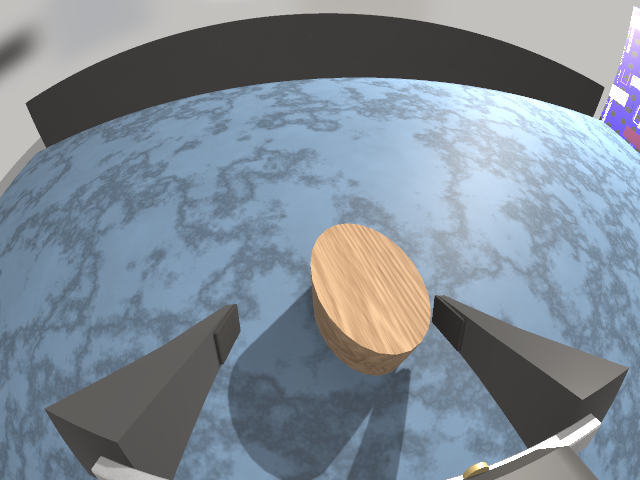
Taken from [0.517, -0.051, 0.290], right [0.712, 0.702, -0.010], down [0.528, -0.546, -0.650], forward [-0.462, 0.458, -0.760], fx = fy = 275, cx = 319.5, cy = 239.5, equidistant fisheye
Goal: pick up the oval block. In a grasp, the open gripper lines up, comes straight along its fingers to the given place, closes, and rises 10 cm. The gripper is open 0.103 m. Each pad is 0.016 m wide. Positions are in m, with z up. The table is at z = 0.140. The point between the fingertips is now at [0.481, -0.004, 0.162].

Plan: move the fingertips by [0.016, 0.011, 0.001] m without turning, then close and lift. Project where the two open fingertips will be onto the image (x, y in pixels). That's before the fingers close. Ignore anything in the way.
[273, 323] and [464, 309]

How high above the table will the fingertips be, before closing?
0.023 m

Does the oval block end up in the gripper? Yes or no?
Yes
